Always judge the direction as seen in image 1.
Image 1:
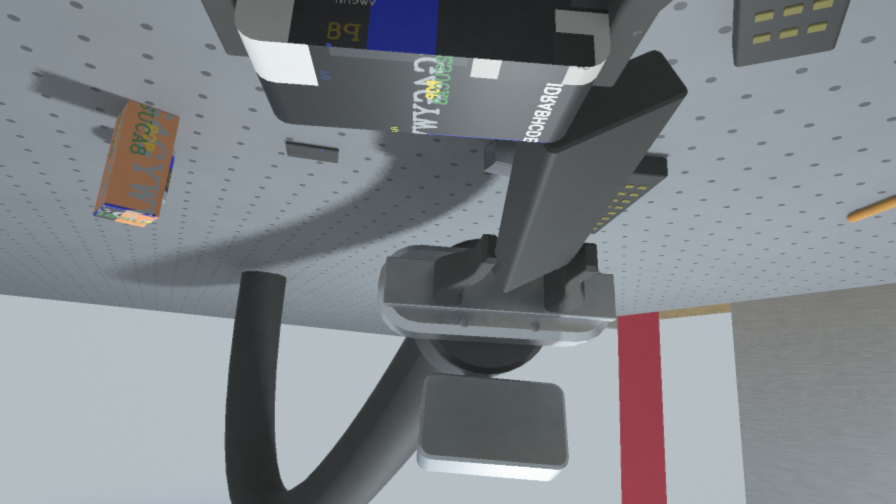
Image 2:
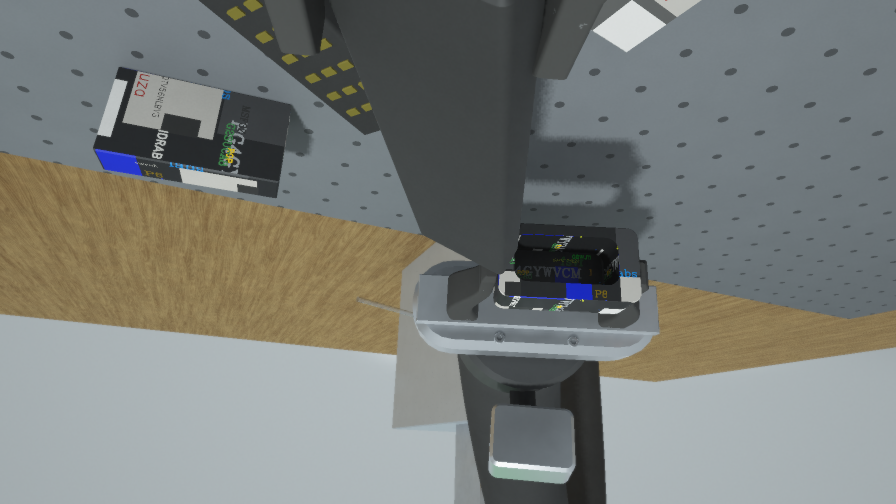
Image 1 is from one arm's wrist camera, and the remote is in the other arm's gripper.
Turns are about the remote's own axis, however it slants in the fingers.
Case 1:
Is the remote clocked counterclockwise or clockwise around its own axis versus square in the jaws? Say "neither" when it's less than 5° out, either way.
Counterclockwise
